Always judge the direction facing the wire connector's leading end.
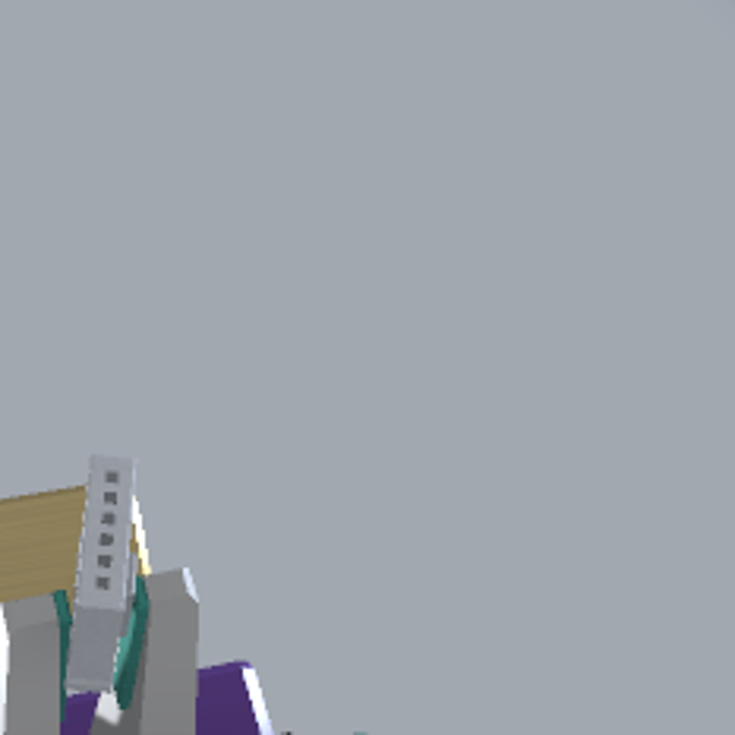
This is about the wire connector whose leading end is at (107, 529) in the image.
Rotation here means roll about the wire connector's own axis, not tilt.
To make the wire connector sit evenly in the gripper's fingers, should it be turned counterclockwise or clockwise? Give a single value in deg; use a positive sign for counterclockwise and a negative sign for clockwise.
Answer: 18
